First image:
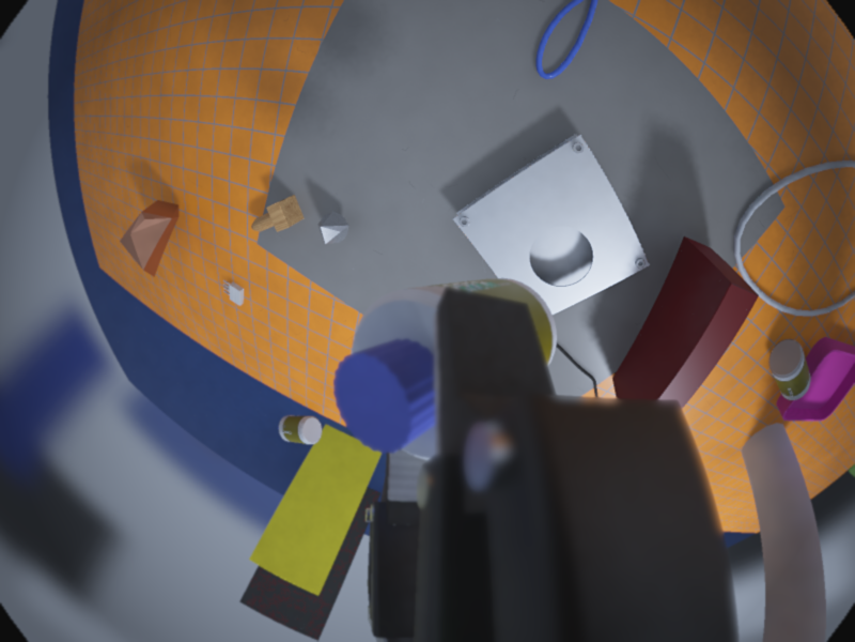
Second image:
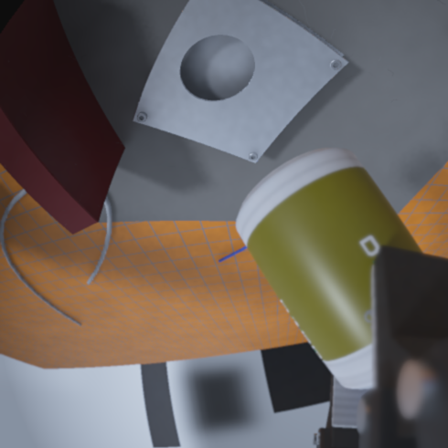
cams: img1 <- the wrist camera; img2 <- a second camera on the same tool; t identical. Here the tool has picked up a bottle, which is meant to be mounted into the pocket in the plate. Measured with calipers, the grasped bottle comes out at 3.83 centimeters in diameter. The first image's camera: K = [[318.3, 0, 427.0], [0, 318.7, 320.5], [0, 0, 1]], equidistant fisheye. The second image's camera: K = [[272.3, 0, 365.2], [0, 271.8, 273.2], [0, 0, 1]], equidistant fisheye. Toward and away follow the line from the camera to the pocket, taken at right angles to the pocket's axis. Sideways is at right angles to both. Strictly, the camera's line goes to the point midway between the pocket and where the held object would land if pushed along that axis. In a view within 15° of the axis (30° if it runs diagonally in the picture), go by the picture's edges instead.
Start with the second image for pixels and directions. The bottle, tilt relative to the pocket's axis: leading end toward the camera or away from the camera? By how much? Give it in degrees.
Toward, 13 deg

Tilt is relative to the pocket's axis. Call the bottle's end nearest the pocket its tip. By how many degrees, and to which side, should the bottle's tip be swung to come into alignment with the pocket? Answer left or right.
26 degrees, right

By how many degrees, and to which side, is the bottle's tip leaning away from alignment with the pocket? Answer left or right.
26 degrees, left

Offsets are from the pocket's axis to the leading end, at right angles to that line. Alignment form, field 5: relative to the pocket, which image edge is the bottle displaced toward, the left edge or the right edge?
Right edge
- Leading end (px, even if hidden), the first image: [503, 333]
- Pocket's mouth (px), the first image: [561, 257]
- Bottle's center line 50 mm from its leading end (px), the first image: [418, 379]
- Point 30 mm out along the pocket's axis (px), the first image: [567, 280]
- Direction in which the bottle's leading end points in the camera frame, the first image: [0.56, -0.16, 0.81]
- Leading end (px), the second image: [293, 189]
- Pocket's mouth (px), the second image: [216, 69]
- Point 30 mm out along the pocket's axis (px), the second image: [208, 94]
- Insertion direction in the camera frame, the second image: [-0.27, -0.89, 0.37]
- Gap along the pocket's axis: 94.7 mm
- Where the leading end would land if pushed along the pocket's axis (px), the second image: [277, 64]
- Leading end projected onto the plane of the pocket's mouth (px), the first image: [513, 237]

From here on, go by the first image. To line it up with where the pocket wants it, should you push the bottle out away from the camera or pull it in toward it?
Push out

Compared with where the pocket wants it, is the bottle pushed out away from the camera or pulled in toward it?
Pulled in

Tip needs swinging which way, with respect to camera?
Toward the camera.

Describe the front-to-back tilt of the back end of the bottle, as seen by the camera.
Leaning toward the camera
